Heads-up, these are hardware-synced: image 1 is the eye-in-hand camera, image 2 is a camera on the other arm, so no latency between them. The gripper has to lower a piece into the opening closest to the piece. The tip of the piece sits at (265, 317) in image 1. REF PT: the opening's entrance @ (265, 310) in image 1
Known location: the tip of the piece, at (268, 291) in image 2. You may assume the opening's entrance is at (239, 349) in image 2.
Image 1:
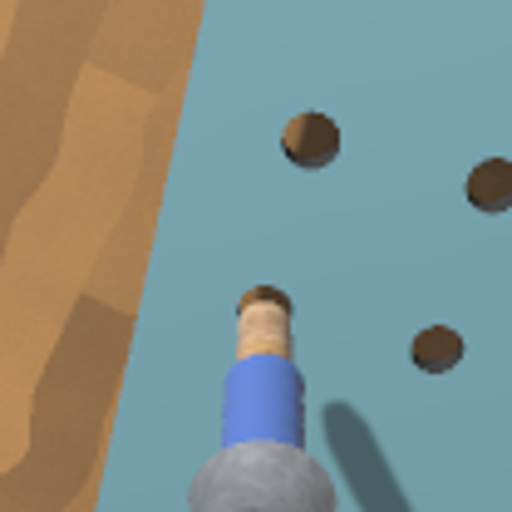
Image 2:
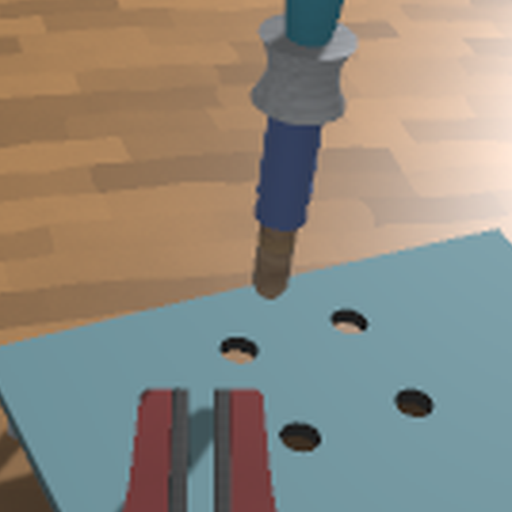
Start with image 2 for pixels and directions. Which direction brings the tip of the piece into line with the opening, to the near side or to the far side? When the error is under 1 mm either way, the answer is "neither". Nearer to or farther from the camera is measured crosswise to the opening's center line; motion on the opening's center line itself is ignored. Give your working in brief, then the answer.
Image 2: leading end at (268, 291), opening at (239, 349)
Image 1: leading end at (265, 317), opening at (265, 310)
Let g be the gap along the axis, d the offset away from image 2's camera, and s the offset to the right in image 2
s ≈ 3.7 mm
In image 2 it looks 11.3 mm out along the axis: 0.74 g + 0.67 d - 0.01 s = 11.3
In image 1 it looks 0.9 mm out along the axis: 0.47 g - 0.63 d - 0.62 s = 0.9
Solving: g = 11.9 mm, d = 3.8 mm
So: near side

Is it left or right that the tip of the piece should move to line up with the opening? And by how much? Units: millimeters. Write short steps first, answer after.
Leading end at (268, 291), opening at (239, 349)
Gap along the axis ≈ 11.9 mm
Pushed straight in, it lands at (261, 339)
Its miss has a component of 20.1 px right
Scale that way ≈ 5.4 px/mm
Offset = 20.1 / 5.4 = 3.7 mm
So: left, 3.7 mm

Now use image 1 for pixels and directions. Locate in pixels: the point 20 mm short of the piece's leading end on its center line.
(263, 401)

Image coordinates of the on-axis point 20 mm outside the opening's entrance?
(263, 388)

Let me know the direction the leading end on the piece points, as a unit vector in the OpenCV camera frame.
[0.00, -0.64, 0.77]

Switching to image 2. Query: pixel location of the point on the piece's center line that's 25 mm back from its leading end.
(286, 178)

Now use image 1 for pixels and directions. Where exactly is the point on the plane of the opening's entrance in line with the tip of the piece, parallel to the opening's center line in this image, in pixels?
(265, 273)
